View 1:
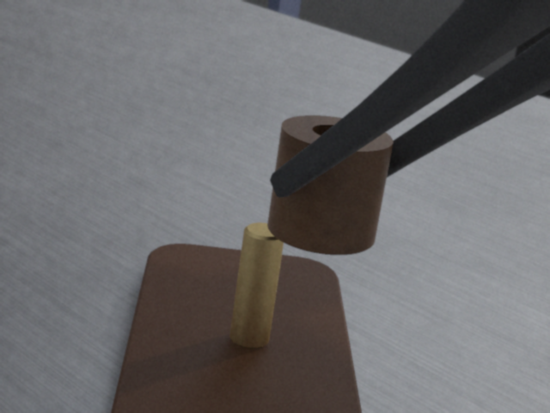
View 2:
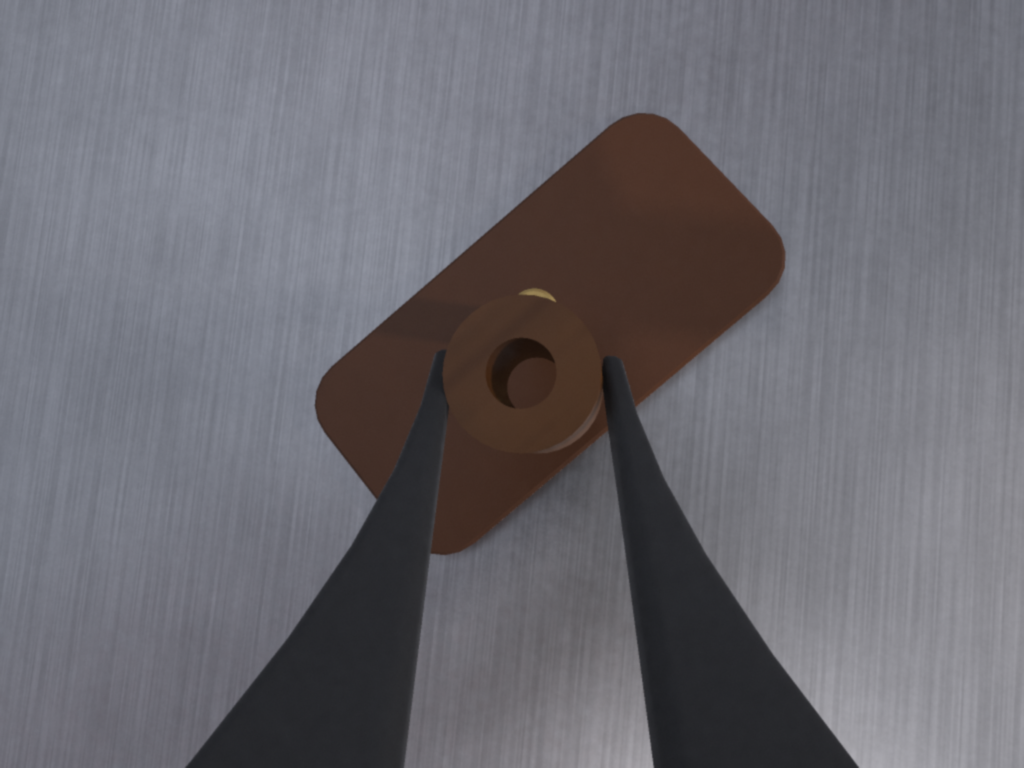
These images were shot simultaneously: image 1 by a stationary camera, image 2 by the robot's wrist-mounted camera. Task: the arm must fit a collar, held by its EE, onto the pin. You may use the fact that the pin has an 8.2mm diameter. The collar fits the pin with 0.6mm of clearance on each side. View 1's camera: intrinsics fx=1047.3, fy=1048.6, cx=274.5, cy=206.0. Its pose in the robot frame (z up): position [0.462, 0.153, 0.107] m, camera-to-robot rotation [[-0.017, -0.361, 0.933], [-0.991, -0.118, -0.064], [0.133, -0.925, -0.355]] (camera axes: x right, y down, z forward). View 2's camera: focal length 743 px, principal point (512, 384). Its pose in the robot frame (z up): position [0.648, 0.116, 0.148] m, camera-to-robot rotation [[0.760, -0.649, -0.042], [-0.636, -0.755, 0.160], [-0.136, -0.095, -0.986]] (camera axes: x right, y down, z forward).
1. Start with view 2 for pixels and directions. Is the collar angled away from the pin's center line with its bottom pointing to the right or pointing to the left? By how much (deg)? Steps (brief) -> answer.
Bottom at (536, 387)
20 mm back along its center line: (520, 373)
If it were straight, that would be at (520, 373)
The difference has a component of 0.0 px to the right
At about 7.65 px/mm, that's 0.0 / 7.65 = 0.0 mm
Its top leans asin(0.0 / 20) = 0° that way
So: 0°

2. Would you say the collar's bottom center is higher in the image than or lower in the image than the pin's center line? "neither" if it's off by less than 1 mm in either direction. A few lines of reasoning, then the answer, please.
Bottom at (536, 387), pin at (533, 312)
Gap along the axis ≈ 3.6 mm
Pushed straight on, it lands at (539, 389)
Its miss has a component of 76.9 px toward the bottom of the picture
Scale that way ≈ 6.12 px/mm
Offset = 76.9 / 6.12 = 12.6 mm
So: lower

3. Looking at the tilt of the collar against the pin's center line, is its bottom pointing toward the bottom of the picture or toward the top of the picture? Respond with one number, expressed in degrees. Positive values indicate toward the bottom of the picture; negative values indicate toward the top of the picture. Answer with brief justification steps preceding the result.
Bottom at (536, 387)
20 mm back along its center line: (520, 373)
If it were straight, that would be at (520, 373)
The difference has a component of 0.0 px toward the bottom of the picture
At about 7.66 px/mm, that's 0.0 / 7.66 = 0.0 mm
Its top leans asin(0.0 / 20) = 0° that way
So: 0
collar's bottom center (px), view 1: (320, 233)
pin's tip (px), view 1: (264, 229)
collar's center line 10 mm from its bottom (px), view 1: (328, 184)
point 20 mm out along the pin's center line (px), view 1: (278, 133)
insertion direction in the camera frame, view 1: [-0.13, 0.93, 0.36]
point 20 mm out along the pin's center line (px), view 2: (517, 284)
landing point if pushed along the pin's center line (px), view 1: (318, 250)
